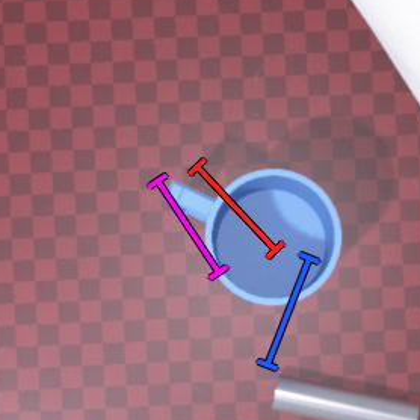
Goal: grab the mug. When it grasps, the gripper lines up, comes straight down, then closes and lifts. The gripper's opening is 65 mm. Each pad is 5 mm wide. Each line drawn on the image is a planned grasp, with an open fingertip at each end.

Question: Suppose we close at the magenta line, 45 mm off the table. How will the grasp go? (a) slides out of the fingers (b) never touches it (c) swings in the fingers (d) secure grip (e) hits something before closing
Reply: e
